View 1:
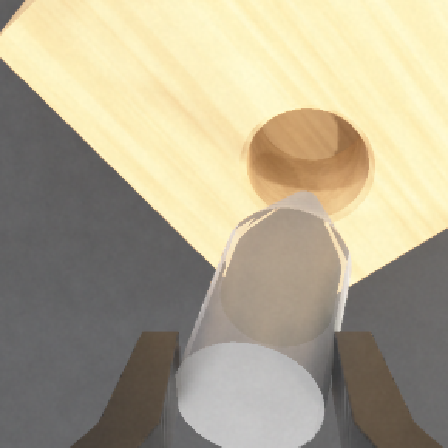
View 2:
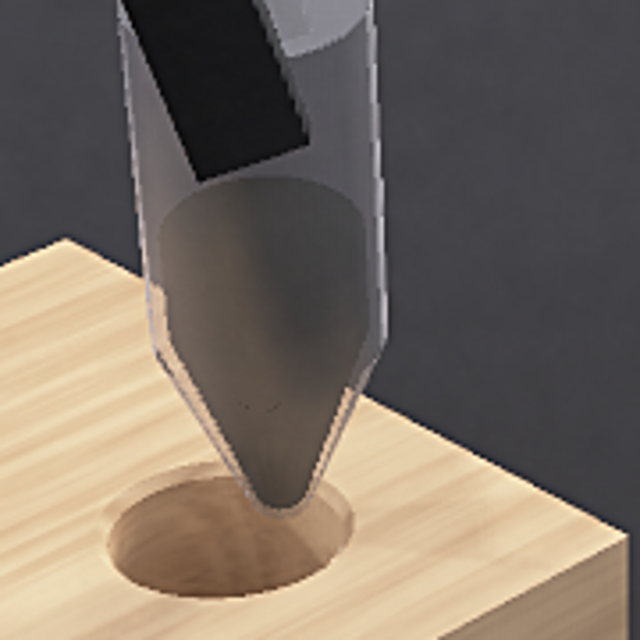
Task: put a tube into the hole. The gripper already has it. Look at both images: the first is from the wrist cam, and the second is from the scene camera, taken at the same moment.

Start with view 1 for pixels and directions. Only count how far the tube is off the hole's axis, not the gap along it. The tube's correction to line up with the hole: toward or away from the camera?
Toward
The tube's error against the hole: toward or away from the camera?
Away
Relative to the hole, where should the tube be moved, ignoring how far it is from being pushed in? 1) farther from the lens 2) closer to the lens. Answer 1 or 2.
2
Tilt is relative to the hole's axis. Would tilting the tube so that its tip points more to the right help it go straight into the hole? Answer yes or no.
no
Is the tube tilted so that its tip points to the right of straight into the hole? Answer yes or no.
yes
